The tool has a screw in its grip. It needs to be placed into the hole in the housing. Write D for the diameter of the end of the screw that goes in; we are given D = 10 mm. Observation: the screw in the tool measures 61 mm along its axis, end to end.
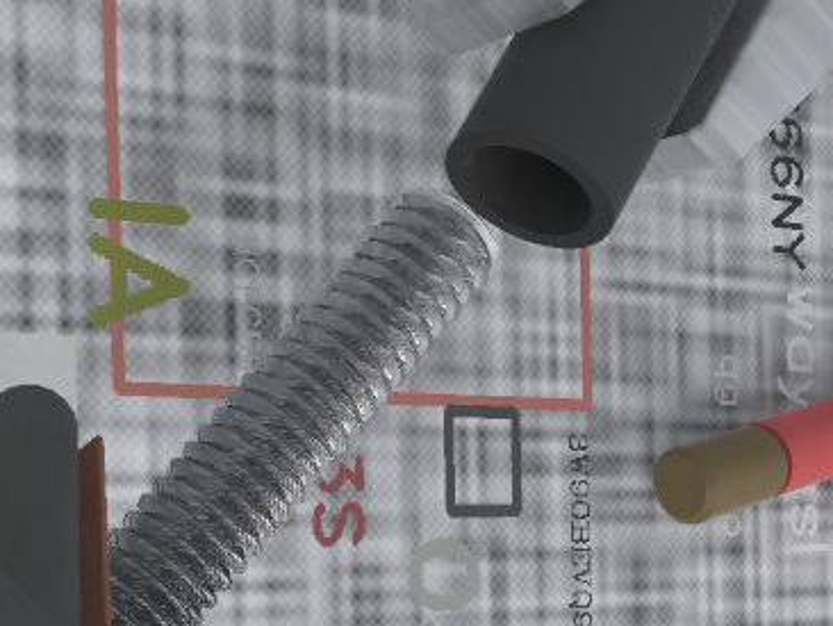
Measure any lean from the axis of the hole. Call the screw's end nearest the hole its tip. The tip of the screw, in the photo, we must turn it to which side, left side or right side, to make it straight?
left
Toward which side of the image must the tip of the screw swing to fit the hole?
Left
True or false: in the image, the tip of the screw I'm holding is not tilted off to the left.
True
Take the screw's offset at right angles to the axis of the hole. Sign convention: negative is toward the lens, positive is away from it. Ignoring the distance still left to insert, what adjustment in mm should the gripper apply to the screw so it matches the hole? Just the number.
0.8
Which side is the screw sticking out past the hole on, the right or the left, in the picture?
left
